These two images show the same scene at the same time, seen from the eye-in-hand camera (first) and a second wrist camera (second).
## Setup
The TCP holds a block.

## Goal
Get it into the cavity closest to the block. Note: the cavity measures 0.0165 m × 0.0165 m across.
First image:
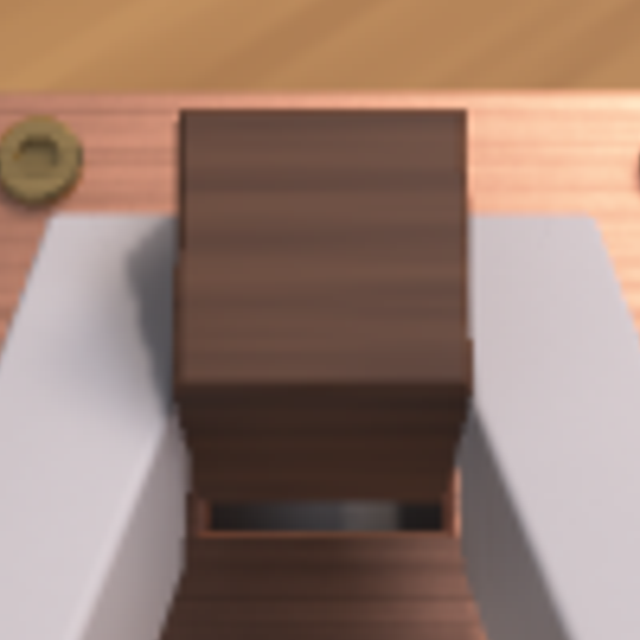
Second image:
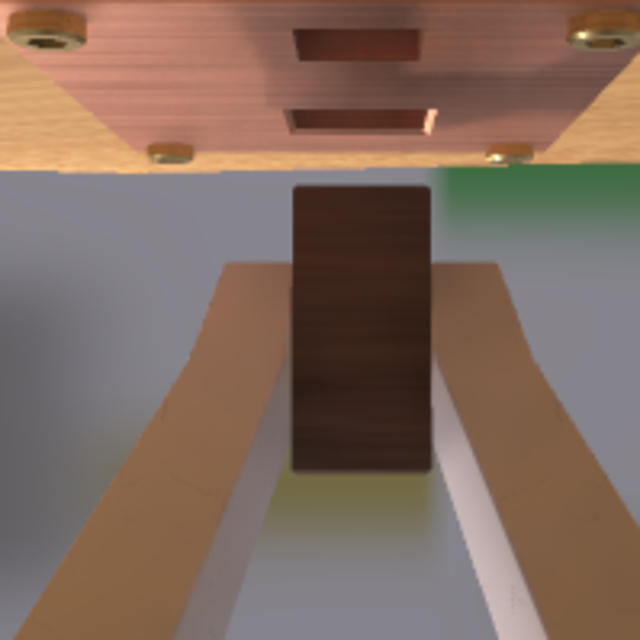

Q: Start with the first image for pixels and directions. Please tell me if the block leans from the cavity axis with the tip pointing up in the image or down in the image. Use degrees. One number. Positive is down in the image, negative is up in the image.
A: 0

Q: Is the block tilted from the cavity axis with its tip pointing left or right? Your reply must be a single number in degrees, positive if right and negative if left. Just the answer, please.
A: 0
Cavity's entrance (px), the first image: [325, 409]
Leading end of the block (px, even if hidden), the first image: [322, 385]
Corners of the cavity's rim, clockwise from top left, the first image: [209, 295], [441, 295], [445, 527], [205, 527]
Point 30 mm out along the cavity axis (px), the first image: [325, 297]
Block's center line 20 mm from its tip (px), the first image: [322, 307]
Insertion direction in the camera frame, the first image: [0.00, 0.34, 0.94]
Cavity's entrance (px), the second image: [359, 122]
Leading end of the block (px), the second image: [361, 192]
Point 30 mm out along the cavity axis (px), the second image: [359, 370]
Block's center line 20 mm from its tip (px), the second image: [361, 358]
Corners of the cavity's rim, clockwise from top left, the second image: [288, 109], [430, 109], [423, 134], [296, 134]
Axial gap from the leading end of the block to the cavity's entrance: 9 mm
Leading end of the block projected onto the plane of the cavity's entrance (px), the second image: [361, 122]
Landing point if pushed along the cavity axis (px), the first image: [322, 413]
